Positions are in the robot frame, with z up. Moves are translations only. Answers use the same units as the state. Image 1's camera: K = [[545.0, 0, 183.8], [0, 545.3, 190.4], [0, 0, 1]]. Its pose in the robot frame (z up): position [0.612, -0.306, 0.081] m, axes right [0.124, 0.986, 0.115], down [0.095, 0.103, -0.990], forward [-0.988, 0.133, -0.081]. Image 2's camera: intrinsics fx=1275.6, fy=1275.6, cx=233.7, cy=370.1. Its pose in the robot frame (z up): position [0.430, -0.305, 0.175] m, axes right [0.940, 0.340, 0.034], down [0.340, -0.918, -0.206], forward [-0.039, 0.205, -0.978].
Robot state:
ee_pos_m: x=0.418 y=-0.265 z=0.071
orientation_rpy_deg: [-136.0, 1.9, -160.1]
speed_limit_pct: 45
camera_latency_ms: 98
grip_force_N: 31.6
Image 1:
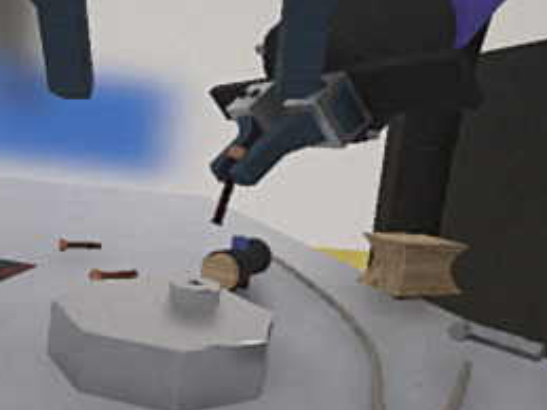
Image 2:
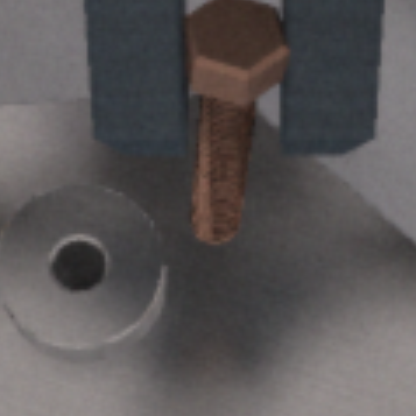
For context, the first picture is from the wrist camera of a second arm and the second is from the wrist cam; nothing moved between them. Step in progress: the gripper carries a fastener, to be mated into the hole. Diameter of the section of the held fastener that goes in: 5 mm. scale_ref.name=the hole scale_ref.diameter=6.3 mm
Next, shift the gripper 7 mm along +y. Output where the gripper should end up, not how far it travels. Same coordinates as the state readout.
x=0.418 y=-0.258 z=0.071
